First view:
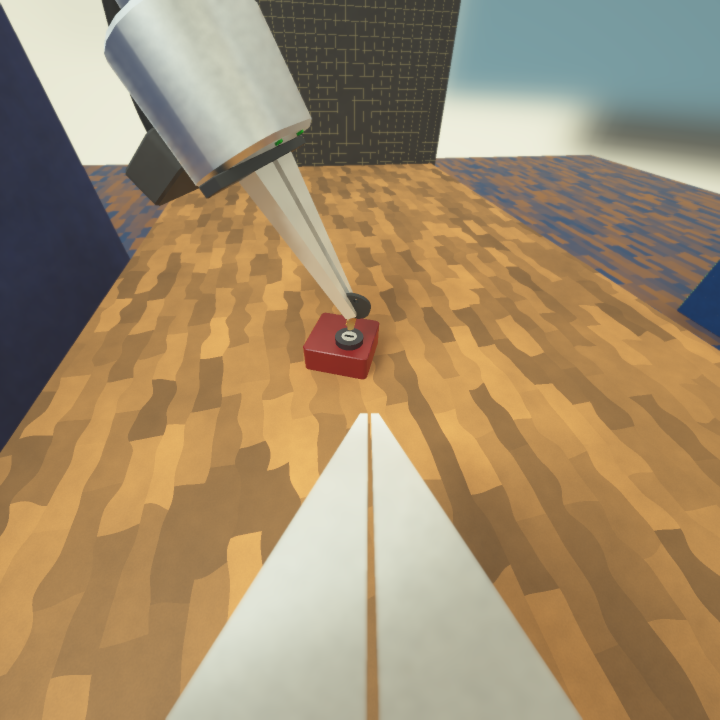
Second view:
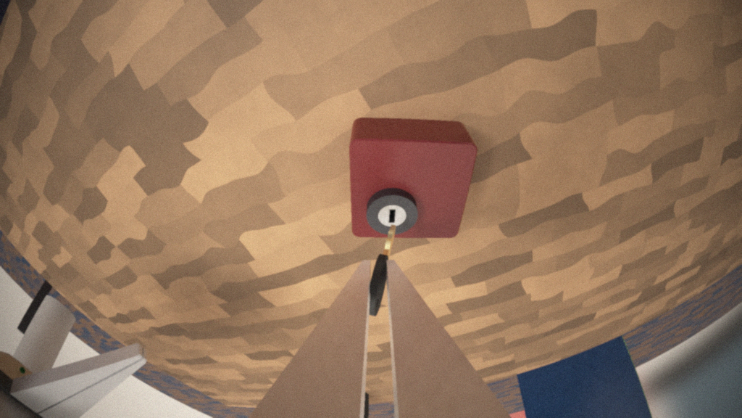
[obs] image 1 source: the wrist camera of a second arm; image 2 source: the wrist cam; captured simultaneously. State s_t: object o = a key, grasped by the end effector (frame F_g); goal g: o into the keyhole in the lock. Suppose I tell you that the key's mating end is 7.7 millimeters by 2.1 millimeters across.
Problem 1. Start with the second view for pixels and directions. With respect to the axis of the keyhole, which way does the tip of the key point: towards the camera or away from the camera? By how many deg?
12 degrees towards
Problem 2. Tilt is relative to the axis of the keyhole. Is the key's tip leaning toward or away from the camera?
It's leaning toward the camera.
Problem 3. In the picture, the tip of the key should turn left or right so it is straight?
left
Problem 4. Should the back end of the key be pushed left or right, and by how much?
Right, 14°
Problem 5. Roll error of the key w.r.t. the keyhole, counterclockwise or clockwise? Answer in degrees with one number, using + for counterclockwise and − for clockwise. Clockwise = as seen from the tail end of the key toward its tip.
+2
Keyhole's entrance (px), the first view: (349, 336)
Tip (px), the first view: (349, 329)
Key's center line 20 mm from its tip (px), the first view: (352, 314)
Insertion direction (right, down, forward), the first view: [-0.02, 0.72, 0.69]
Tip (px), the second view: (393, 226)
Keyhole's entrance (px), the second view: (392, 216)
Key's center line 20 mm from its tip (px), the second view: (384, 262)
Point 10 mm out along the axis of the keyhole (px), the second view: (392, 229)
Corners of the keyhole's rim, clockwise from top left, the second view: (389, 209), (395, 209), (394, 222), (388, 222)
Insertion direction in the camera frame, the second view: [0.01, -0.63, 0.78]
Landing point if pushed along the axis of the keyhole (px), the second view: (392, 215)
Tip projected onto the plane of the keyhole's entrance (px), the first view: (349, 335)
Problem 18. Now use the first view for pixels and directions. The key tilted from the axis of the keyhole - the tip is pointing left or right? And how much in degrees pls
9 degrees left
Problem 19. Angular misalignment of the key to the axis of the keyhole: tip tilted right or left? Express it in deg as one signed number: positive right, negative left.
-9
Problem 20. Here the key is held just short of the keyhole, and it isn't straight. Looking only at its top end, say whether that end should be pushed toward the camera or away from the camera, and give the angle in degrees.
Away from the camera, 16°
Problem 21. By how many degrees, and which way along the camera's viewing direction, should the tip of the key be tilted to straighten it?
16° toward the camera
